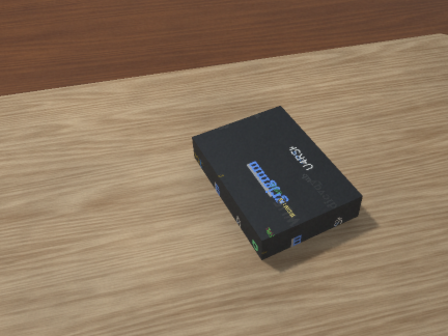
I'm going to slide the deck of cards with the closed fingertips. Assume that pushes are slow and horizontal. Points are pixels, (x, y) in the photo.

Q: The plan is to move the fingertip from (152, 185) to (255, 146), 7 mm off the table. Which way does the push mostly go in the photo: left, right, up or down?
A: right

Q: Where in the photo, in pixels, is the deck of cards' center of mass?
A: (272, 175)

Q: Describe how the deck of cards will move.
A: It slides, and turns clockwise by about 40° (seen from above).
